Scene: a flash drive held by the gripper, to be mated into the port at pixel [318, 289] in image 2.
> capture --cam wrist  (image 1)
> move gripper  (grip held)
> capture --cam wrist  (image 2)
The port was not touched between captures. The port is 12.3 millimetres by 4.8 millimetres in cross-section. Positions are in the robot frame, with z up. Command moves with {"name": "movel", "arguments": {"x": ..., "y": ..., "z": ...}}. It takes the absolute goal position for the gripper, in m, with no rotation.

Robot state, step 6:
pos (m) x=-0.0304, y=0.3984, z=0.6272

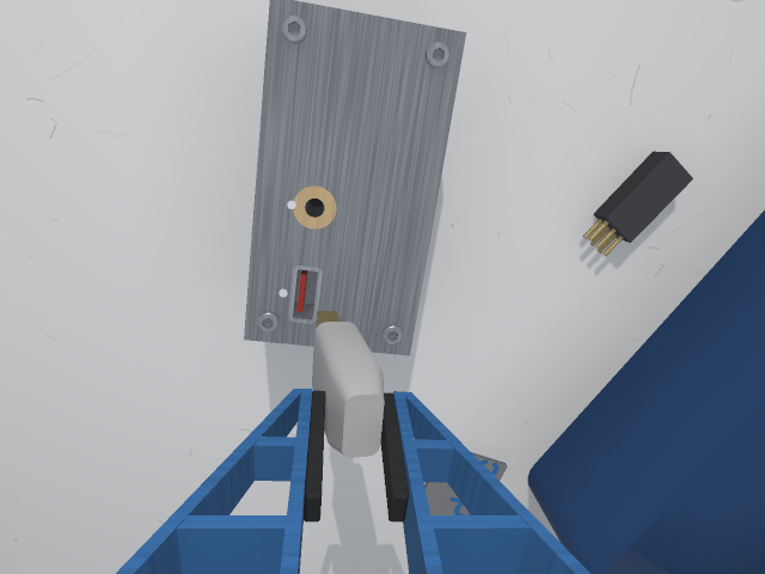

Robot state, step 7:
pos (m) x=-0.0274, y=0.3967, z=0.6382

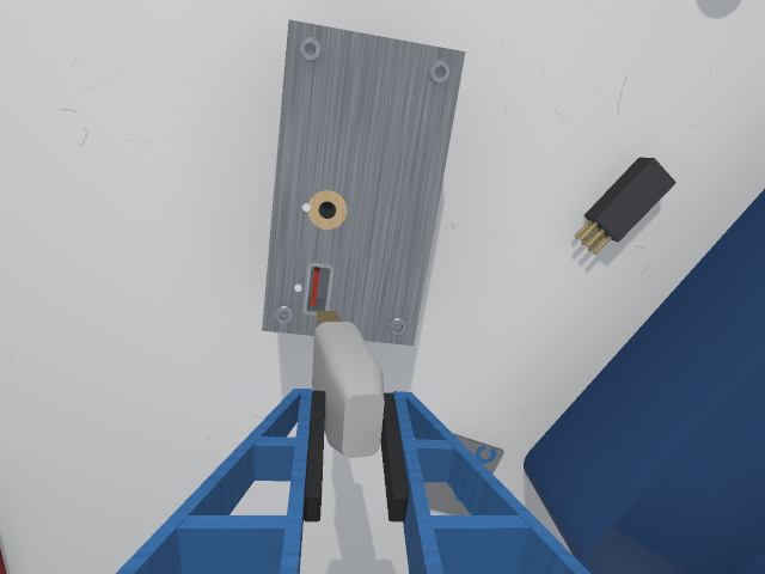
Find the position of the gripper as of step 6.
x=-0.0304, y=0.3984, z=0.6272
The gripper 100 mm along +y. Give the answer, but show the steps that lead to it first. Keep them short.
Now at x=-0.0274, y=0.3967, z=0.6382
Move by x=0.0000, y=0.1000, z=0.0000
x: -0.0274 + 0.0000 = -0.0274
y: 0.3967 + 0.1000 = 0.4967
z: 0.6382 + 0.0000 = 0.6382
Answer: {"name": "movel", "arguments": {"x": -0.0274, "y": 0.4967, "z": 0.6382}}
